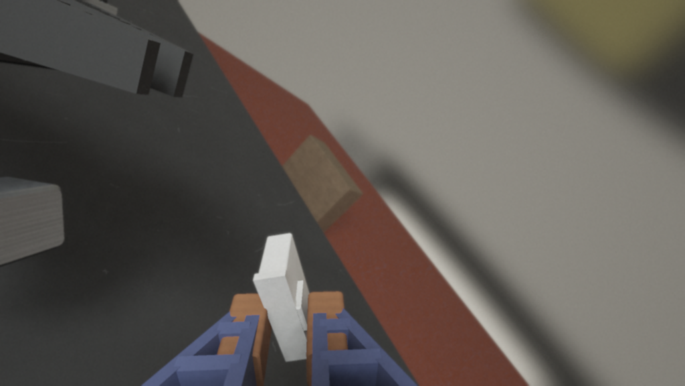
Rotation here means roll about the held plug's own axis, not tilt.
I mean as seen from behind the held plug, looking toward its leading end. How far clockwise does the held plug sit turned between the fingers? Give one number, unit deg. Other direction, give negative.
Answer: -11
